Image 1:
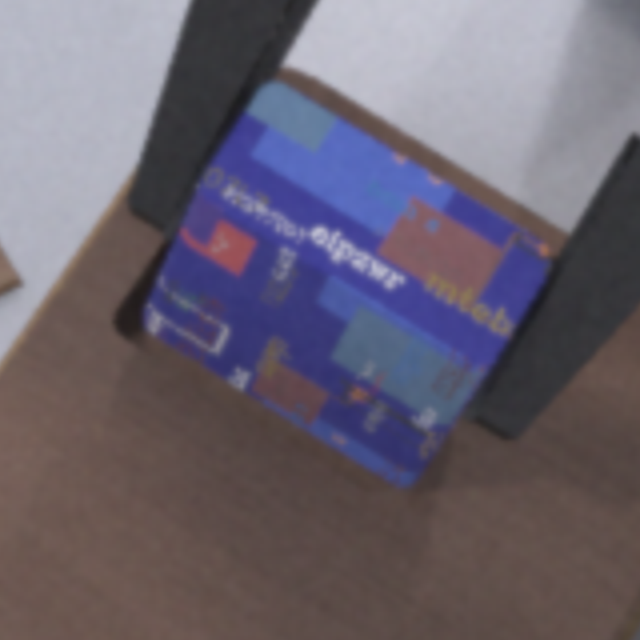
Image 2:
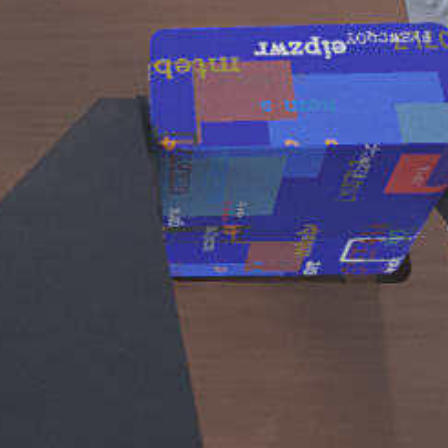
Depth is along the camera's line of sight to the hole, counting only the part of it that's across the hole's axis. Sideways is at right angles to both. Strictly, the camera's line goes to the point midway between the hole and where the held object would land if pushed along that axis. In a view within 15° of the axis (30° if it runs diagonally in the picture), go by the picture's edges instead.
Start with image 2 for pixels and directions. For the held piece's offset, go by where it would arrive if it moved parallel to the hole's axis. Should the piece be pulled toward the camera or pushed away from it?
pushed
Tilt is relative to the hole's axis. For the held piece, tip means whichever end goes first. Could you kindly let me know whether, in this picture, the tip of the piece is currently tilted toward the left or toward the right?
The tip is tilted toward the right.
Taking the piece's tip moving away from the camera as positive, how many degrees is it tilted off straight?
-3°
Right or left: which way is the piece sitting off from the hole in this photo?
left
